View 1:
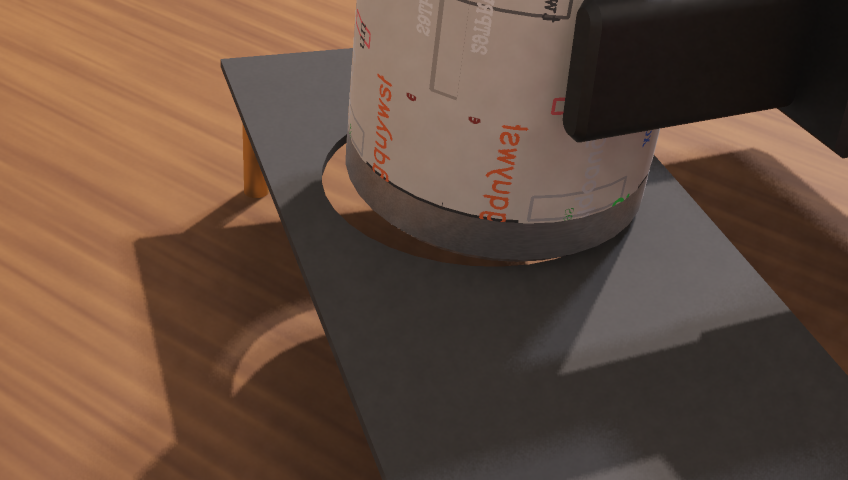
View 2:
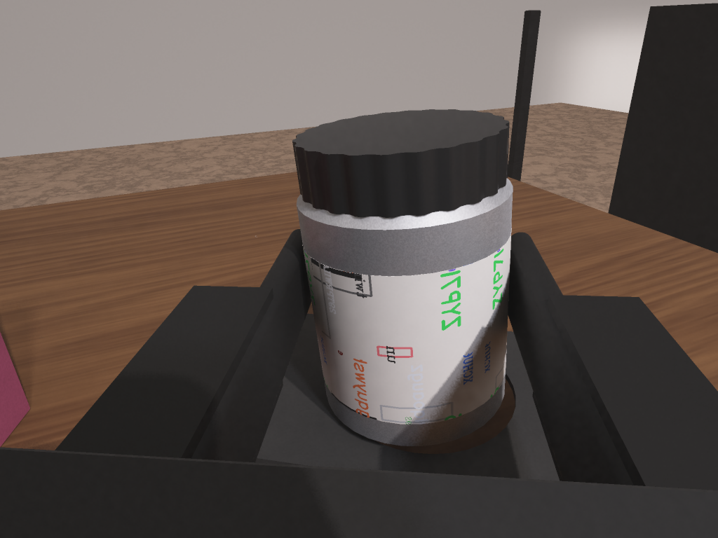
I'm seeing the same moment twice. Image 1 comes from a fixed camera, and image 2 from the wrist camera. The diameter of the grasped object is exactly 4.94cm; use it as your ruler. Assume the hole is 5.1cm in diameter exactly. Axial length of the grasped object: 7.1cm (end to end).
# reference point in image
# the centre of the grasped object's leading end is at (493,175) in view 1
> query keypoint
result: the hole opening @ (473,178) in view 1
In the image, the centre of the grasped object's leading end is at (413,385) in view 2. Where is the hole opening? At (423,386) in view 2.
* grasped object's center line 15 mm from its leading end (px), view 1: (505,98)
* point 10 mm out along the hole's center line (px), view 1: (478,126)
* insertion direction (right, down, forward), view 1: [-0.06, 0.83, 0.56]
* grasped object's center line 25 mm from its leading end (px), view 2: (409,309)
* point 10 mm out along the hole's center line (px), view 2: (424,357)
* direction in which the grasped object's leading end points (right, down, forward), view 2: [0.10, 0.89, 0.44]
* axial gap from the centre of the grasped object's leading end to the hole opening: 2 mm
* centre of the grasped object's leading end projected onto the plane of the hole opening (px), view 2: (413,390)
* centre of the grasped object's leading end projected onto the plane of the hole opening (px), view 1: (492,184)

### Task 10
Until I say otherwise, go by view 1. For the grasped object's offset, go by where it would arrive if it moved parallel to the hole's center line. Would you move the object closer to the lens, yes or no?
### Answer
No

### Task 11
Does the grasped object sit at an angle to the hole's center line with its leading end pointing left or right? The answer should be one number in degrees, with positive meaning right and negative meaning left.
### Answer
-3

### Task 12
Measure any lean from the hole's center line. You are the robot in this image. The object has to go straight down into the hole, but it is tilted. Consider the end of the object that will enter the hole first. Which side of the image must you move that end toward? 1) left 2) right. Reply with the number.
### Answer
2

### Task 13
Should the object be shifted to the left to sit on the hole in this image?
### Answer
Yes

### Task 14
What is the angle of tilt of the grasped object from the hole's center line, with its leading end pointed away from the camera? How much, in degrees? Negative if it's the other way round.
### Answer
3

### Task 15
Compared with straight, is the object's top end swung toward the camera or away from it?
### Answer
The top end is swung toward the camera.

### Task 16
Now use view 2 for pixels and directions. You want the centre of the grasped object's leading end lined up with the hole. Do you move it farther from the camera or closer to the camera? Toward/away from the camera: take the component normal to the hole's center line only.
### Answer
farther

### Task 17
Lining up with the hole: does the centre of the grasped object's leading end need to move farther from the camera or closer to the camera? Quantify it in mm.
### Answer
2 mm farther
